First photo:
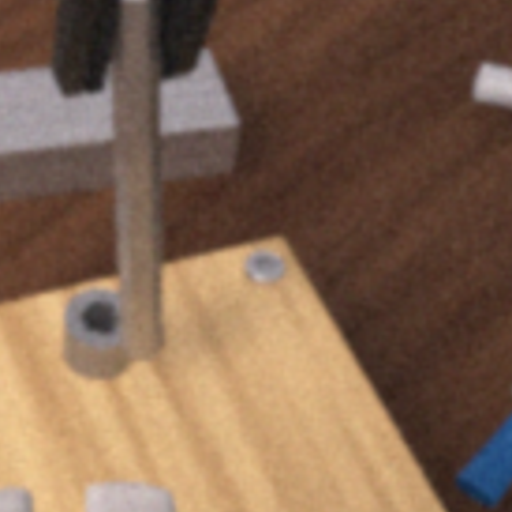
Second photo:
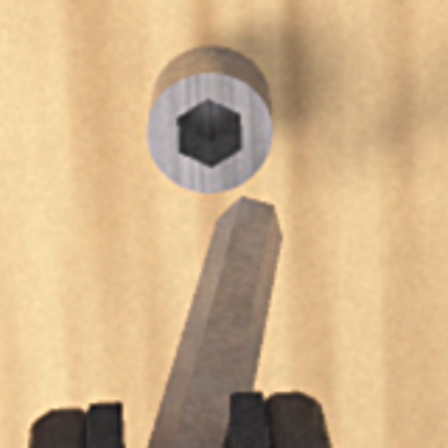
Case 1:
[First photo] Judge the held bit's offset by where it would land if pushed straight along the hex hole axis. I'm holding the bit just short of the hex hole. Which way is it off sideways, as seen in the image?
Right.
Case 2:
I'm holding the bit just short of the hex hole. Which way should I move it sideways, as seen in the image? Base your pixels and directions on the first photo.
Left.
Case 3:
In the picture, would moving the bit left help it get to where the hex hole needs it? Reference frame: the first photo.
Yes
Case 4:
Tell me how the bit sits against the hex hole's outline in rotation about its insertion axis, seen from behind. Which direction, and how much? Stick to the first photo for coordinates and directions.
Counterclockwise, 12 degrees
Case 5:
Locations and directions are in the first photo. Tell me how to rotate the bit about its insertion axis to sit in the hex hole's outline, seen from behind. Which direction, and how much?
Clockwise, 12 degrees
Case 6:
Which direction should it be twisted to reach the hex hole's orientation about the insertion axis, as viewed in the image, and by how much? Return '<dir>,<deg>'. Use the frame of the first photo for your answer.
clockwise,12
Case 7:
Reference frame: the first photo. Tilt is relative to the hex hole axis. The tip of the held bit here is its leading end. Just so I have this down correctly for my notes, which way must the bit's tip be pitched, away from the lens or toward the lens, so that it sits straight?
Away
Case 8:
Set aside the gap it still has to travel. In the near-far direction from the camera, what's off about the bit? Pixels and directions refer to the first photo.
It's too near the camera.
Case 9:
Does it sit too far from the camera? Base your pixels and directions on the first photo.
No.
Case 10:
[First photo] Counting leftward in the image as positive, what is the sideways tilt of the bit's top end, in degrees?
6°
